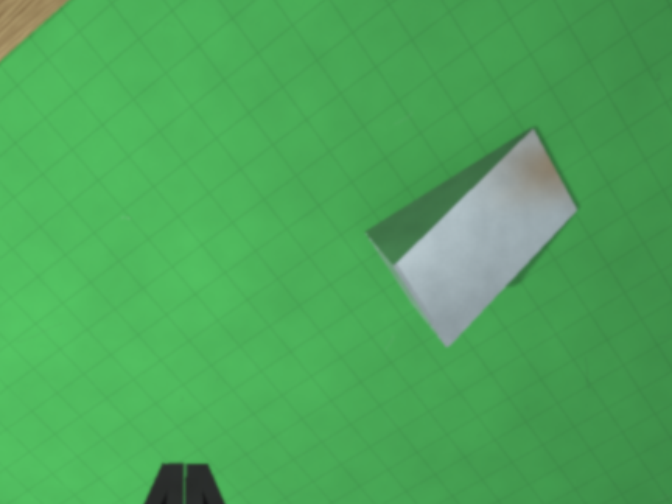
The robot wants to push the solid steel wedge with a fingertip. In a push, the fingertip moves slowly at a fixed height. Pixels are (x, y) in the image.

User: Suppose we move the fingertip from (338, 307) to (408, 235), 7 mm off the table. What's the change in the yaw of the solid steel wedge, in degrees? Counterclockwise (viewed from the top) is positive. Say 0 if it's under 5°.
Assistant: -22
